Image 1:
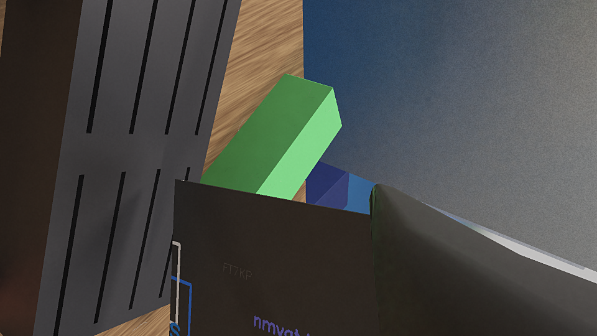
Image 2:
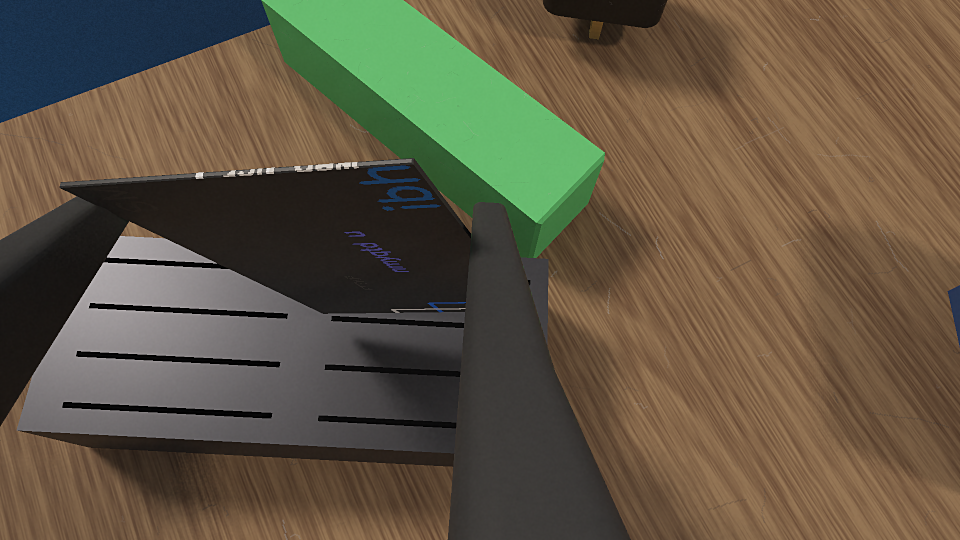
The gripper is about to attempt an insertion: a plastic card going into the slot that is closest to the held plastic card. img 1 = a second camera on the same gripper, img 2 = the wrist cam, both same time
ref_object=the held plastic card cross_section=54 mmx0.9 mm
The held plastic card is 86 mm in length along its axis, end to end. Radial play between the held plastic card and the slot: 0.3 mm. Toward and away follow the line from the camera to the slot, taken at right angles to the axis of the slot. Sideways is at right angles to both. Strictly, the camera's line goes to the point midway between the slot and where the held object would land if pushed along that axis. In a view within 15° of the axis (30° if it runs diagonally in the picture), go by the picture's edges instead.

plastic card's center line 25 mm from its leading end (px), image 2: (385, 286)
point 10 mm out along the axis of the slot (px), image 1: (162, 254)
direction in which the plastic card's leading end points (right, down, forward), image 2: [0.23, 0.27, 0.93]
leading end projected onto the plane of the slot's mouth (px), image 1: (140, 239)

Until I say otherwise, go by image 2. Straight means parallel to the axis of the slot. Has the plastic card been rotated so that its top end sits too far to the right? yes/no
no

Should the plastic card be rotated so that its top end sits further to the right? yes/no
yes
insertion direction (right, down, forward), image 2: [-0.02, 0.36, 0.93]
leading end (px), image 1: (172, 260)
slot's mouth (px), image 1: (144, 242)

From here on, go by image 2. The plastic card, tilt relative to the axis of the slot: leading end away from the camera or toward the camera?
away

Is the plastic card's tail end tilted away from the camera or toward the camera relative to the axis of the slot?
toward
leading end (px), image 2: (421, 310)
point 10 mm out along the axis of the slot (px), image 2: (428, 312)
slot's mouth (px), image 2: (430, 323)

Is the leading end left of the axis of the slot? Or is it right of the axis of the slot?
left

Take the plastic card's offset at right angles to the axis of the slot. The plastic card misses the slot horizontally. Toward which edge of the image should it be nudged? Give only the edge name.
right
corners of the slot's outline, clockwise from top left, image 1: (156, 171), (160, 171), (132, 307), (128, 308)
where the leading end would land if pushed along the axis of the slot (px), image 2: (424, 329)

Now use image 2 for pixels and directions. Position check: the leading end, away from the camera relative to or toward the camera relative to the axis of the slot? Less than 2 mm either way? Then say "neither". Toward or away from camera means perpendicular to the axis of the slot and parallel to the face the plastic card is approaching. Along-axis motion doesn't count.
neither

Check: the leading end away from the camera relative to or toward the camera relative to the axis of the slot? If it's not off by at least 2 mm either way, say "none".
none
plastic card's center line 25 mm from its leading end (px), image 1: (225, 280)
